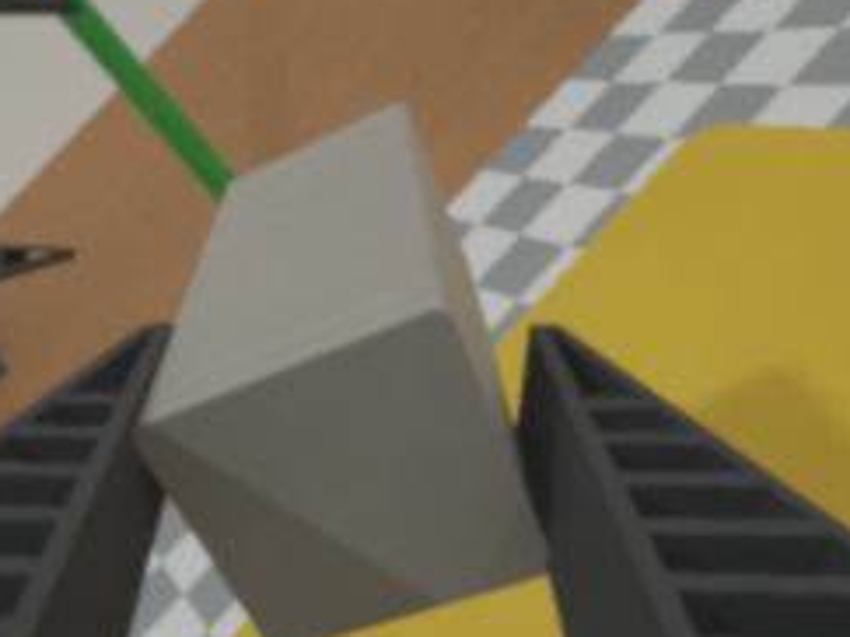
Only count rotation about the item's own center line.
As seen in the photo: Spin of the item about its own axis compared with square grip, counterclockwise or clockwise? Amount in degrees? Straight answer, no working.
counterclockwise, 24.3 degrees
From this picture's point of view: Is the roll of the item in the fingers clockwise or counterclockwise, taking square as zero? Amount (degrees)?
counterclockwise, 24.3 degrees
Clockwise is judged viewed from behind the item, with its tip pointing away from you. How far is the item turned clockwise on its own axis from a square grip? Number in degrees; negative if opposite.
-24.3
